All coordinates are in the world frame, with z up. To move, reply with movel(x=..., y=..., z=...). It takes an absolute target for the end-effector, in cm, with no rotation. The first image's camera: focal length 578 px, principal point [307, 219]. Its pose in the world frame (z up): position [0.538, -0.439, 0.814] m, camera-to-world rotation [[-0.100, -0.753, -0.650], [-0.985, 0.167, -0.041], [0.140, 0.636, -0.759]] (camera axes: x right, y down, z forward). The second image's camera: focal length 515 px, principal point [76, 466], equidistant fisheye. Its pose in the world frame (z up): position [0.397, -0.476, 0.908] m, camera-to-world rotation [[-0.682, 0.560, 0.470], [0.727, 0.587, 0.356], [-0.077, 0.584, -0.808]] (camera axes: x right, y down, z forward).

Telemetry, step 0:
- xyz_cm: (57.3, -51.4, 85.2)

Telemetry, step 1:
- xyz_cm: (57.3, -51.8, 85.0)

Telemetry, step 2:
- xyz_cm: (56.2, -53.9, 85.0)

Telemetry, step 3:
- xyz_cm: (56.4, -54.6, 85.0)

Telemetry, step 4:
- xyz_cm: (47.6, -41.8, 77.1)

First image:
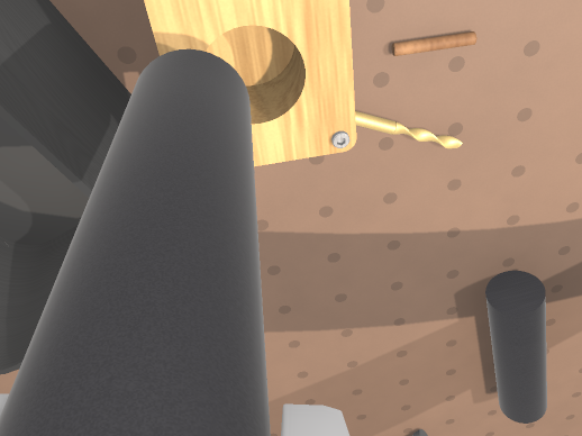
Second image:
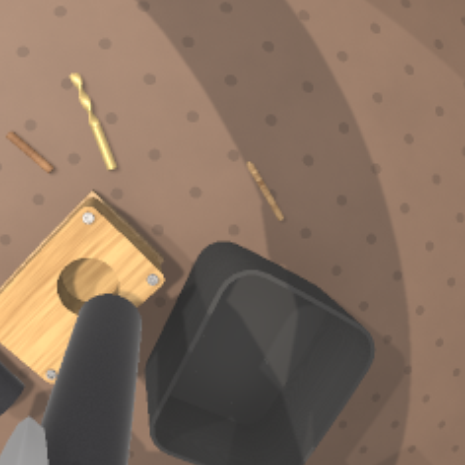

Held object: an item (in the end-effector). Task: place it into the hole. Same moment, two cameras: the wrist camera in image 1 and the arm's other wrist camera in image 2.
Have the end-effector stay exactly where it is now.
movel(x=47.6, y=-41.8, z=77.1)
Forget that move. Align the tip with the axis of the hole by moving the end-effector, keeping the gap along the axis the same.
movel(x=47.4, y=-43.6, z=77.1)
